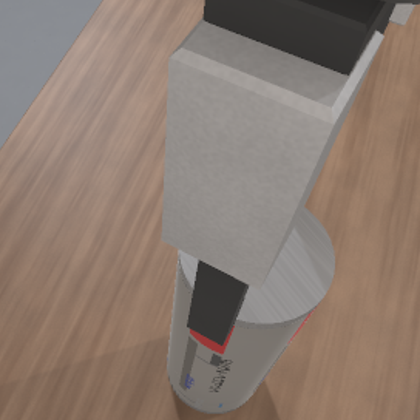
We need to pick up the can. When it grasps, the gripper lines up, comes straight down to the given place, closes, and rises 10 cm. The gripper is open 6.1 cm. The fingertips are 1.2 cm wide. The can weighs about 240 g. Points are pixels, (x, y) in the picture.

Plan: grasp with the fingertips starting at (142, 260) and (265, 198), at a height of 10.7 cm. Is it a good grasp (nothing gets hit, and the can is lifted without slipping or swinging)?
No
